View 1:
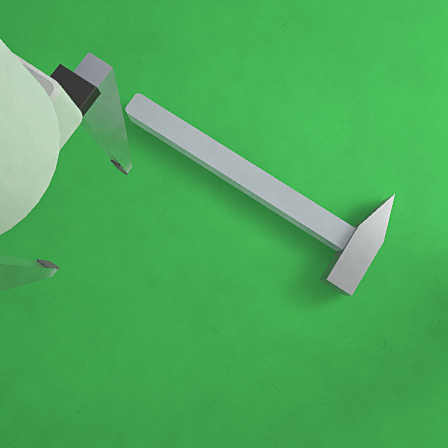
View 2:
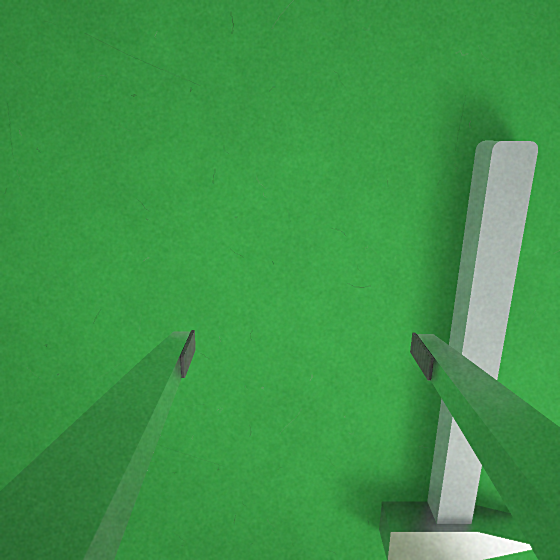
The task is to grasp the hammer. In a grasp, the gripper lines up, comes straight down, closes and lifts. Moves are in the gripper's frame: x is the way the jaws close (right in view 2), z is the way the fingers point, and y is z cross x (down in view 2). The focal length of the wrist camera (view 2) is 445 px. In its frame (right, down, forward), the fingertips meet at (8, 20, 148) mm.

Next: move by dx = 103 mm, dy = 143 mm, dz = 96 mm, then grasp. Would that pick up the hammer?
Yes.

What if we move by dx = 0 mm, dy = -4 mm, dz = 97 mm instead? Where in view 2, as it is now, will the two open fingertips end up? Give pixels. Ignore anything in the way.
(226, 254) and (360, 256)

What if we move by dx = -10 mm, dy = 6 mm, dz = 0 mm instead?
(165, 354) and (379, 357)

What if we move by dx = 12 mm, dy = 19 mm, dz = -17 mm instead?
(228, 420) and (460, 422)

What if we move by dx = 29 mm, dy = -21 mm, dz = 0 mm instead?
(283, 279) and (508, 282)

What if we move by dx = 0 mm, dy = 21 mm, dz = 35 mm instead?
(211, 348) and (381, 350)

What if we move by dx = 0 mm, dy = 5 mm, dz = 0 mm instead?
(196, 353) and (409, 356)

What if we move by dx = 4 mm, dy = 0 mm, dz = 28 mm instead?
(217, 309) and (400, 311)

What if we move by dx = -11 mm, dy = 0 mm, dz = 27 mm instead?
(179, 309) and (363, 311)
